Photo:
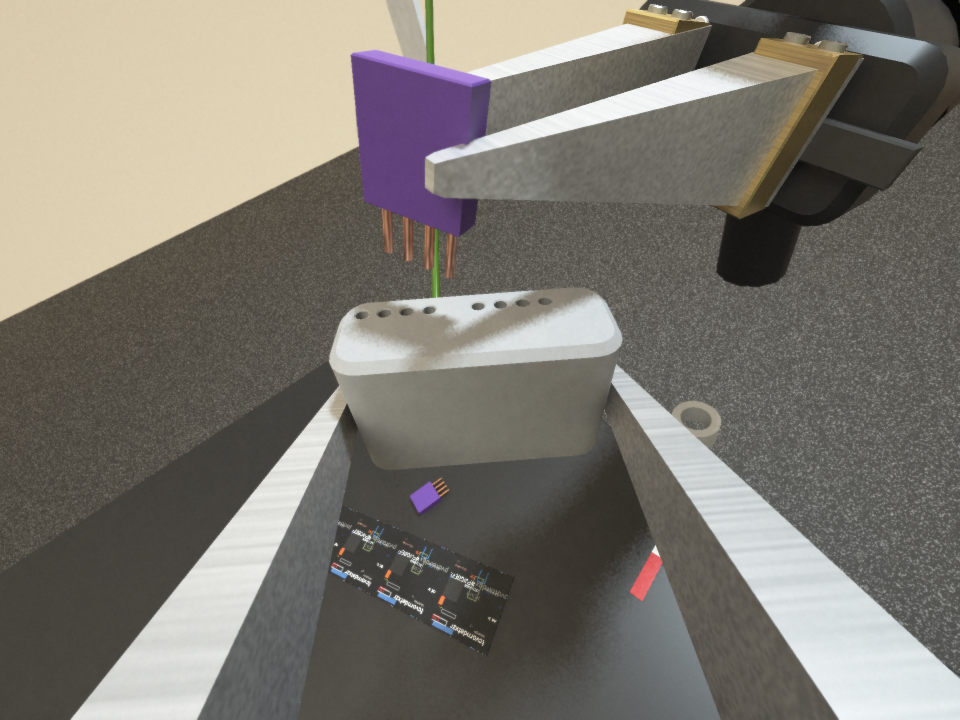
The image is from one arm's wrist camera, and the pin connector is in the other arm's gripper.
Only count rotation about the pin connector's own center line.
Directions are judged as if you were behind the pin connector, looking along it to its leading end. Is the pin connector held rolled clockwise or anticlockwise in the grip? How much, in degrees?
25° anticlockwise
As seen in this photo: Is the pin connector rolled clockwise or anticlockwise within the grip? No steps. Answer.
anticlockwise
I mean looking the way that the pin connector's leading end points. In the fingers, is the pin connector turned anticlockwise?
yes
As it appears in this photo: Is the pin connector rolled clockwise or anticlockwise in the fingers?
anticlockwise
